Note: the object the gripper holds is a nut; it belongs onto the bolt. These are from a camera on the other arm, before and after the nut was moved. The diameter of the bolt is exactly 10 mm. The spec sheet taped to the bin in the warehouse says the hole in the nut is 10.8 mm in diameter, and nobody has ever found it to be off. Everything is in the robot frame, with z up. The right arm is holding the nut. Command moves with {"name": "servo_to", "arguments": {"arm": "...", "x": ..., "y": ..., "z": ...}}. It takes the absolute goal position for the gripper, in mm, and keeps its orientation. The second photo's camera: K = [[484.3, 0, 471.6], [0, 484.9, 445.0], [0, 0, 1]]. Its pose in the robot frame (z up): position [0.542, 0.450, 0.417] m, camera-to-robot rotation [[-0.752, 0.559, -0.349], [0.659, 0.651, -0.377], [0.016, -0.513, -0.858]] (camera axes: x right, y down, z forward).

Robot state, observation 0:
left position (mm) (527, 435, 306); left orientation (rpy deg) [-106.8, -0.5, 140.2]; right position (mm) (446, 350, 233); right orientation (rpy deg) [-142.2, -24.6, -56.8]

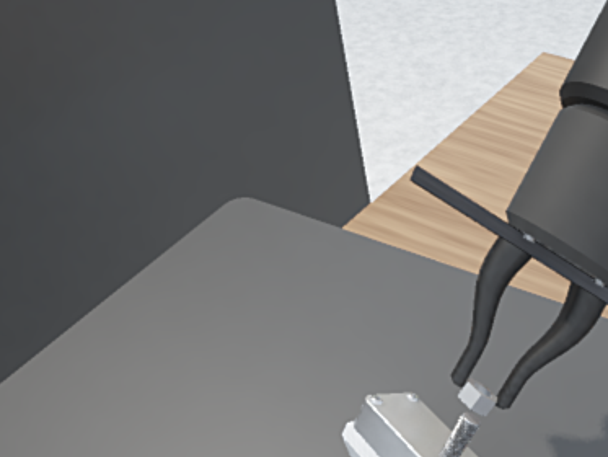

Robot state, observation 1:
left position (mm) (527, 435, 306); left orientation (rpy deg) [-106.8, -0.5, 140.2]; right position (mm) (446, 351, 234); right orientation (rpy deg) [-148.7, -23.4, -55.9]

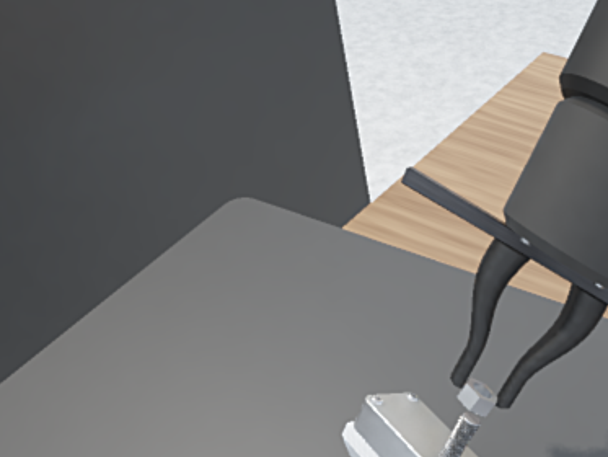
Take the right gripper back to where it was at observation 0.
{"name": "servo_to", "arguments": {"arm": "right", "x": 446, "y": 350, "z": 233}}
